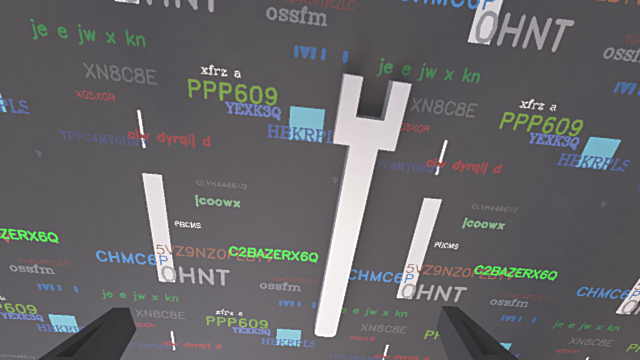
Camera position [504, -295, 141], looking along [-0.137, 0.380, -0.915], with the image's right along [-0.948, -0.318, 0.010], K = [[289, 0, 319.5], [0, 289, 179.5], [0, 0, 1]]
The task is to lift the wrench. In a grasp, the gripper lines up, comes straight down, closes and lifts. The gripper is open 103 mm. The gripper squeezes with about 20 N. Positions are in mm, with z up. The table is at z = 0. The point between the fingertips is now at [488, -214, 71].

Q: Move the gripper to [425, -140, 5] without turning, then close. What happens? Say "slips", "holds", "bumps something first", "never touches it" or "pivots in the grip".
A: holds

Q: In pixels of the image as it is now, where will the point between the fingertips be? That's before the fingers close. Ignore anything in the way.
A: [355, 331]

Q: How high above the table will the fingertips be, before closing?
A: 5 mm

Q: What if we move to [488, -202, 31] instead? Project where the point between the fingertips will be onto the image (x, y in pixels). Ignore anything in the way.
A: [287, 265]

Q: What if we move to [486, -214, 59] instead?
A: [295, 292]
